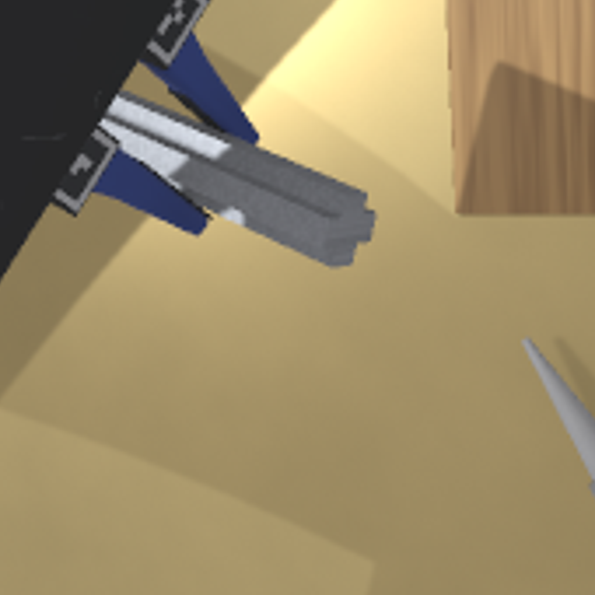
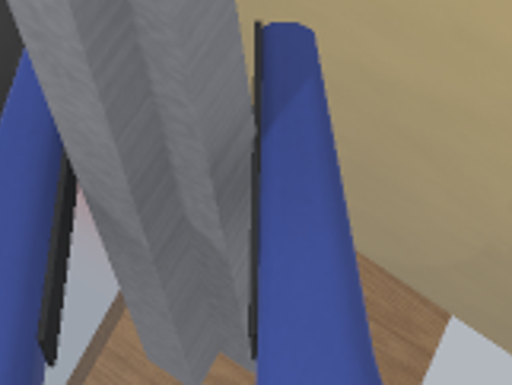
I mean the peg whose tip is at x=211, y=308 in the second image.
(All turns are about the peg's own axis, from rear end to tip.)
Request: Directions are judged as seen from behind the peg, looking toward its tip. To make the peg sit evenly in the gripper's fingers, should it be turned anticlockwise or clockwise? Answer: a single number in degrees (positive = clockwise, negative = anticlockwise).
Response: -31

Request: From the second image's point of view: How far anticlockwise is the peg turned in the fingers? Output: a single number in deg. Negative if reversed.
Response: -31

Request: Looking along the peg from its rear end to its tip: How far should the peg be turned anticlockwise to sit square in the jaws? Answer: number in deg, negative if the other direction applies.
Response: 31
